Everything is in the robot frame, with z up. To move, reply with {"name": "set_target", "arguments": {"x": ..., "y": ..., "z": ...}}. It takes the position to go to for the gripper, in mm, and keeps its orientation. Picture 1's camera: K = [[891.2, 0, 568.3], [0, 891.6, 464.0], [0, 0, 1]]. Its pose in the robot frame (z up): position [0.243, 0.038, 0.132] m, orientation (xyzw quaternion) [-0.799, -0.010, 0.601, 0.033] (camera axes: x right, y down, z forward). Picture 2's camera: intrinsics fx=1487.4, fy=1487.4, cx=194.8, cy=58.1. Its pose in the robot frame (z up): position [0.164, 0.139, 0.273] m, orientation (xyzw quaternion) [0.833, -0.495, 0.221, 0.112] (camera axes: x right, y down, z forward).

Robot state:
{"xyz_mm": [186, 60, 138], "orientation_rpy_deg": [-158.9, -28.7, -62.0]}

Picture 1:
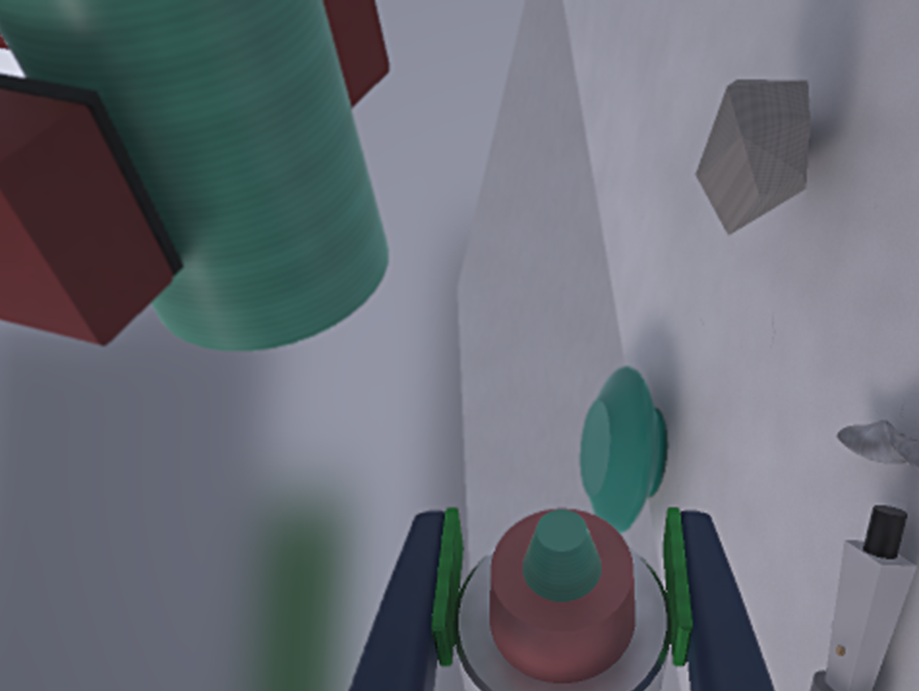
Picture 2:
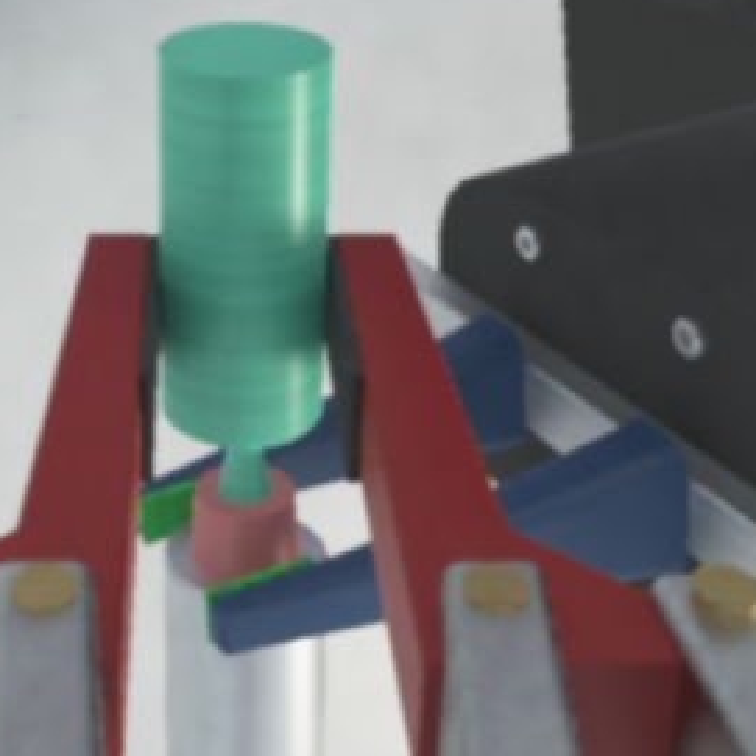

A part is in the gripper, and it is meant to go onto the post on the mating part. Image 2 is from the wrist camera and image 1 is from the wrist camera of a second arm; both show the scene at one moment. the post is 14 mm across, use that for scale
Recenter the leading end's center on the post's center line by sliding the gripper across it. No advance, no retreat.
{"name": "set_target", "arguments": {"x": 198, "y": 53, "z": 119}}
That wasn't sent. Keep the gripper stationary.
{"name": "set_target", "arguments": {"x": 186, "y": 60, "z": 138}}
